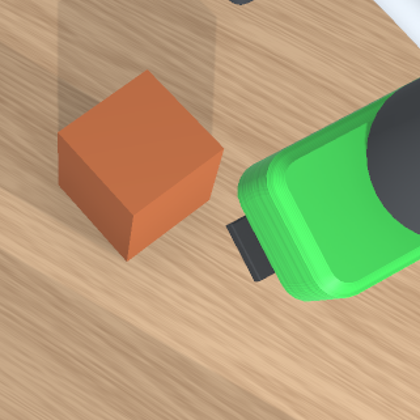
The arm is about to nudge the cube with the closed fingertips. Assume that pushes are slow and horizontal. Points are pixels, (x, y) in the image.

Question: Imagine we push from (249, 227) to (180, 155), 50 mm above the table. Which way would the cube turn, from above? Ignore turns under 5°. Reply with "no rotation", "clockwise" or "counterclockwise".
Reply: counterclockwise
